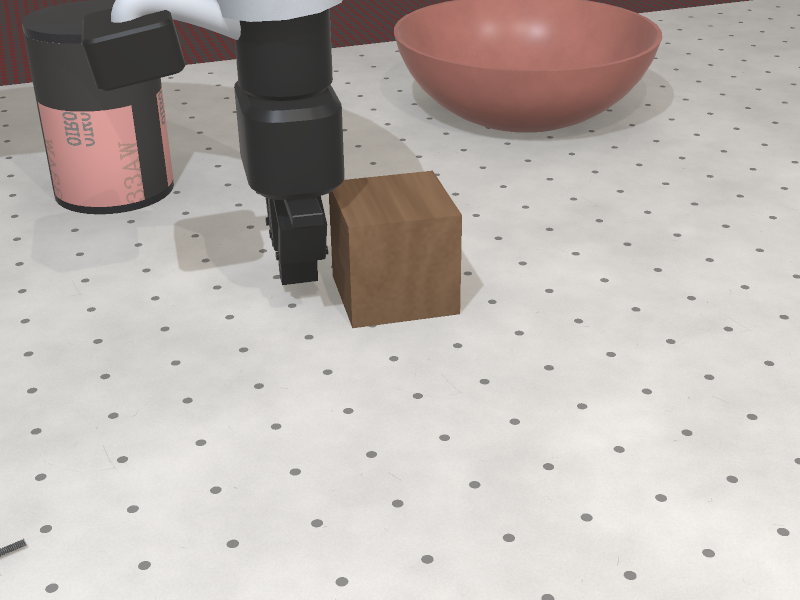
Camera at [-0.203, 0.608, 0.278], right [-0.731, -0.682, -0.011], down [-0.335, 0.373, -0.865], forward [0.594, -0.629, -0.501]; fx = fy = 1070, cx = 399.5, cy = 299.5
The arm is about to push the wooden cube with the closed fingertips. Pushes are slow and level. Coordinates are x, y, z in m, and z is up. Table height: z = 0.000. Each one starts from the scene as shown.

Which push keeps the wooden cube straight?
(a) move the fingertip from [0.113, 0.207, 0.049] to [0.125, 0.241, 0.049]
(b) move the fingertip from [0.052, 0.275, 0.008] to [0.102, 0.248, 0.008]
(a)

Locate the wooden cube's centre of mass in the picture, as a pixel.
[393, 247]

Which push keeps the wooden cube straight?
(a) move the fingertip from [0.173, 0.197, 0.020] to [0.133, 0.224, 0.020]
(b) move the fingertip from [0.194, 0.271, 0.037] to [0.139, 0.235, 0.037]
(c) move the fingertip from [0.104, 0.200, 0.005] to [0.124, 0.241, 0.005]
(c)
